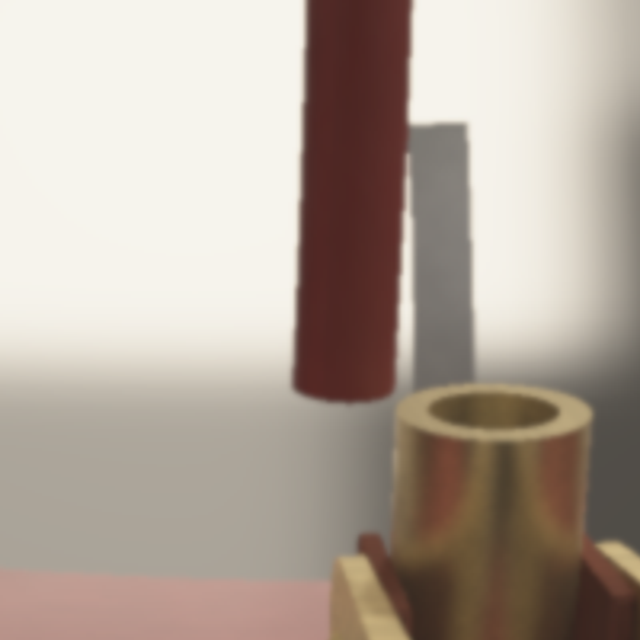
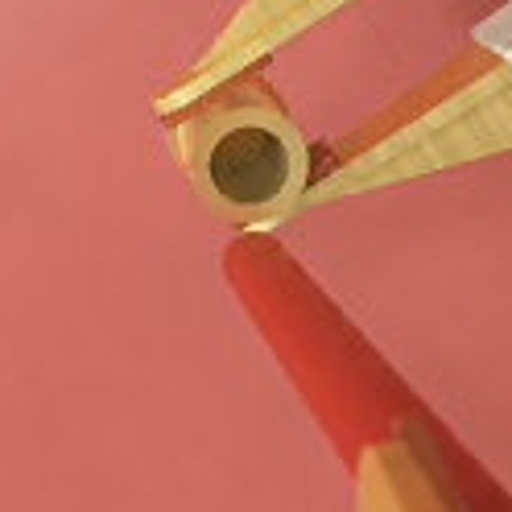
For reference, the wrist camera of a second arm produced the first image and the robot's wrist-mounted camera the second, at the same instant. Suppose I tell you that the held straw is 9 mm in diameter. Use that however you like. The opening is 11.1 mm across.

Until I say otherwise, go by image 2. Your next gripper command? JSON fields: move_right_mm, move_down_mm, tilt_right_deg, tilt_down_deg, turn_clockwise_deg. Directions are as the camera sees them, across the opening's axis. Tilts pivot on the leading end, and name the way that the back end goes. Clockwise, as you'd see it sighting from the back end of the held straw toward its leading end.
{"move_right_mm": -0.7, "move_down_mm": -13.6, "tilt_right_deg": -2, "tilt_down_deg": 3, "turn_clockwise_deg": 0}
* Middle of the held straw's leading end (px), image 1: (343, 386)
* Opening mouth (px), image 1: (493, 410)
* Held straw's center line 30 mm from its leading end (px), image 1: (358, 36)
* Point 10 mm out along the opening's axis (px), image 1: (498, 291)
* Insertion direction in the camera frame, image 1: [0.00, 1.00, 0.03]
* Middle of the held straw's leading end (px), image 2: (254, 262)
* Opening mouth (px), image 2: (249, 165)
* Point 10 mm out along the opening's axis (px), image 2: (256, 178)
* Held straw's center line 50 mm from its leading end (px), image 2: (314, 341)
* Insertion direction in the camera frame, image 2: [-0.04, 0.02, 1.00]
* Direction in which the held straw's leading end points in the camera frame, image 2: [-0.07, 0.07, 1.00]
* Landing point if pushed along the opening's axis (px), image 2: (254, 262)
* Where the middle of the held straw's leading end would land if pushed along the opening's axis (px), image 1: (343, 391)
